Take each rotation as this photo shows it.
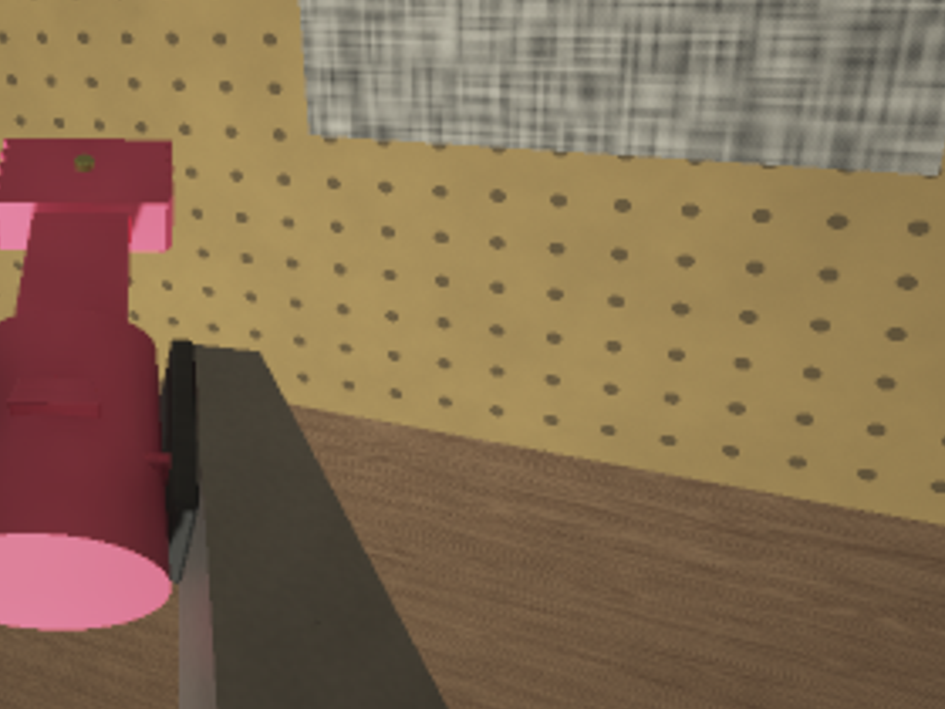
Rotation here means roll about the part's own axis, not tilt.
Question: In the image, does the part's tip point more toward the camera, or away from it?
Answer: Away
